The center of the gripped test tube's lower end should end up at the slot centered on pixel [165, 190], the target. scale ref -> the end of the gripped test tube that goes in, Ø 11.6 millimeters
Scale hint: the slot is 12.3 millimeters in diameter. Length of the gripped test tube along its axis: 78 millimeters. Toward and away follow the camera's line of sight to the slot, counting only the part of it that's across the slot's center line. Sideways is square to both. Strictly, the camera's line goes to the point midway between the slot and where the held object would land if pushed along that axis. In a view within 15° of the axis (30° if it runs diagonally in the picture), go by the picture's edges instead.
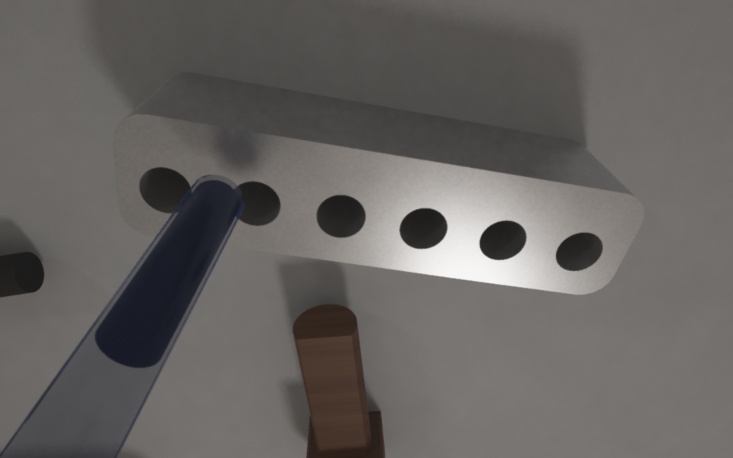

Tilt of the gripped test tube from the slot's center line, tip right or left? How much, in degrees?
right, 3°
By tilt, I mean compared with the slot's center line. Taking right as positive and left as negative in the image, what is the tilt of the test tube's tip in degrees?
3°
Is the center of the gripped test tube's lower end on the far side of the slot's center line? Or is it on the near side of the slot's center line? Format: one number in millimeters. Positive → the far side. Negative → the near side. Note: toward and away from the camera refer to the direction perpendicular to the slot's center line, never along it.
-12.7
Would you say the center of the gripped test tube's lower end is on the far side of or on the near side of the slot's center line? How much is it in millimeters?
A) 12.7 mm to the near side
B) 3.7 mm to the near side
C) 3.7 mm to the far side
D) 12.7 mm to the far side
A
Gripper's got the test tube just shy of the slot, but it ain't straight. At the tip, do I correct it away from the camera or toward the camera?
Away
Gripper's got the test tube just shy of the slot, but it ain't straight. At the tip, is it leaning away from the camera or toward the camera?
Toward
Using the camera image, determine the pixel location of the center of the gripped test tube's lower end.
(219, 196)
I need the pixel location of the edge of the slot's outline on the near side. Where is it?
(176, 171)
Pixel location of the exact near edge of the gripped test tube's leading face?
(229, 179)
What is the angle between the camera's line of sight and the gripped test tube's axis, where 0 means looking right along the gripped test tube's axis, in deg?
36°
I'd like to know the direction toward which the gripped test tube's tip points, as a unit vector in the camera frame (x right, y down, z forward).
[0.07, -0.57, 0.82]
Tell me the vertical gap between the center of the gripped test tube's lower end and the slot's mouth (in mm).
11.8 mm
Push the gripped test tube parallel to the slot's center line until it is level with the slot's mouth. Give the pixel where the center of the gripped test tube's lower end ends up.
(230, 173)
